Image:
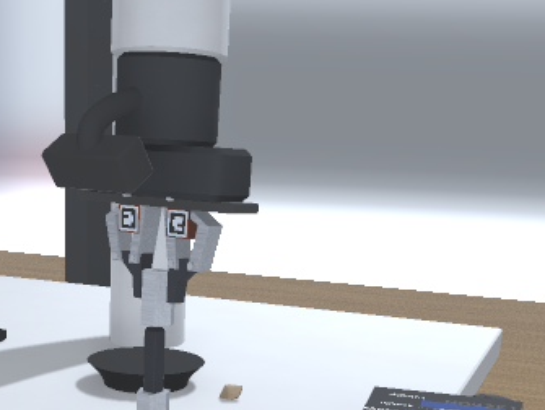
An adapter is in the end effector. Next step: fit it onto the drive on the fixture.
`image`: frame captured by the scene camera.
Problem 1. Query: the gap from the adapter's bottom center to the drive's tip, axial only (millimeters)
2
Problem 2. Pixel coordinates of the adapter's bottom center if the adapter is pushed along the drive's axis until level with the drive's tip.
(157, 327)
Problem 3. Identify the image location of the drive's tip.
(154, 327)
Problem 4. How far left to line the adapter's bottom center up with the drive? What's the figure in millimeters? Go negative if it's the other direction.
1
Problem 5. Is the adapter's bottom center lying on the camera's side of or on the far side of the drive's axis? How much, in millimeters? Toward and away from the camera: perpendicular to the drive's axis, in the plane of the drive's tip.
Hard to tell from this view: probably between 5 mm to the camera's side and 15 mm to the far side. A closer look or another angle would help.
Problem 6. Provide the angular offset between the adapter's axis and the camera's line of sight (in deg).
81.1
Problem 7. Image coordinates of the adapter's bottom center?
(157, 324)
